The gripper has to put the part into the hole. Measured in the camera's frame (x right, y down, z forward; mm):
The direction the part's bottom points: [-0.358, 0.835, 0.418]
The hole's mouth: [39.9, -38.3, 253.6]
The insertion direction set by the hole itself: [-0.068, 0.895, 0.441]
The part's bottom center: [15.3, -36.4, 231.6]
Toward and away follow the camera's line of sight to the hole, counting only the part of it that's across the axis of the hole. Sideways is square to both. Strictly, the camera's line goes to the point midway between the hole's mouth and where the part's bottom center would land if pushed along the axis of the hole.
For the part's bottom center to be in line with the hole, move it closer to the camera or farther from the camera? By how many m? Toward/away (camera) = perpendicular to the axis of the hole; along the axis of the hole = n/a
farther, 0.024 m
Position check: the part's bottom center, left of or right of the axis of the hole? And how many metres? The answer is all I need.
left, 0.022 m
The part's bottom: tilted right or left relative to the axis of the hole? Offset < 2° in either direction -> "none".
left
